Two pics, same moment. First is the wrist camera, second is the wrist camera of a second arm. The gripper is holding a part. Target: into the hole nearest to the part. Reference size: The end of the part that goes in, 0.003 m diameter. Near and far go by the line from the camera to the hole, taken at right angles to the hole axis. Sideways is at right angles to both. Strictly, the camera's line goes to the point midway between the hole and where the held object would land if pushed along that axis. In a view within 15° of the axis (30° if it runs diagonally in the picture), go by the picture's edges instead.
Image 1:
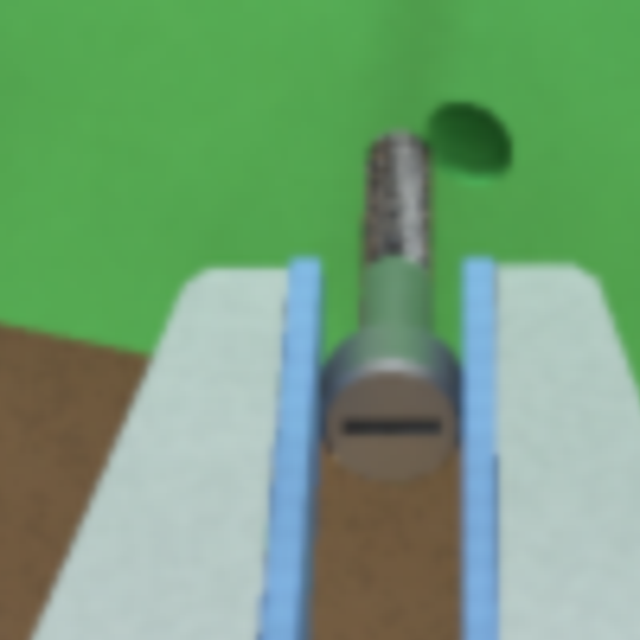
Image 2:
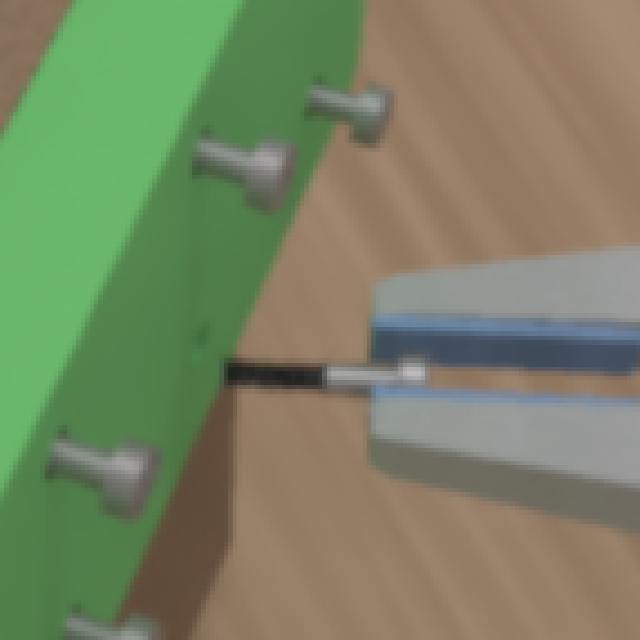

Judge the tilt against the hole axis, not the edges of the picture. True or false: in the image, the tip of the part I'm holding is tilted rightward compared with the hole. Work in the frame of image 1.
False
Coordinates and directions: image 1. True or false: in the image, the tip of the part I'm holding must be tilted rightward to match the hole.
True
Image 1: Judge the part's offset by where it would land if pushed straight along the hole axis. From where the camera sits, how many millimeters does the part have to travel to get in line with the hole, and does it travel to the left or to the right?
2.3 mm, to the right
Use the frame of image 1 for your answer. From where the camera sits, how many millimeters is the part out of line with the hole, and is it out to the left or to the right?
2.3 mm, to the left
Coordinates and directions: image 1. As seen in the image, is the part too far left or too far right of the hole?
Too far left
